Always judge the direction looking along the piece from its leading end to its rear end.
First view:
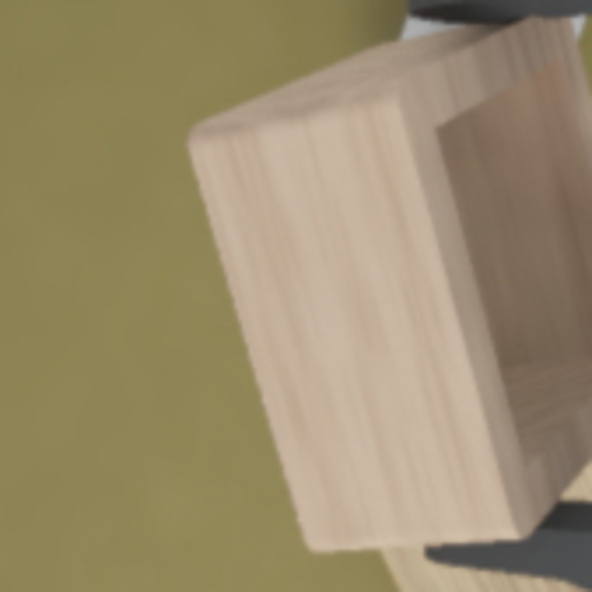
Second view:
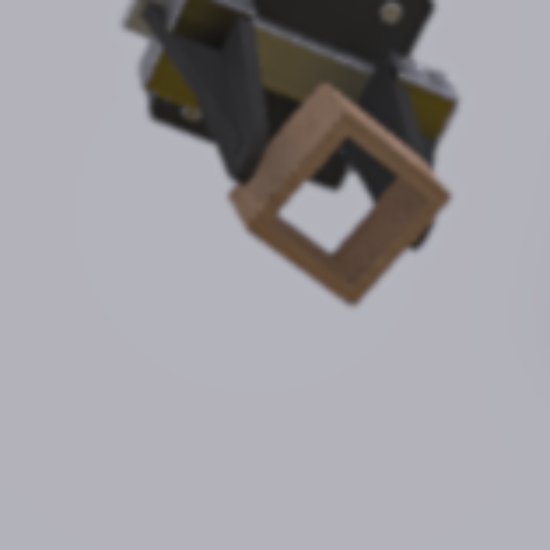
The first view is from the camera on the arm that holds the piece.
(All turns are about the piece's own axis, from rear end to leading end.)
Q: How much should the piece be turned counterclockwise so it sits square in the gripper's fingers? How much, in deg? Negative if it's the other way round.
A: 16
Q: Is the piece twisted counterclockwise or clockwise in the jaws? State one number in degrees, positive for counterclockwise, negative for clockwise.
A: -16
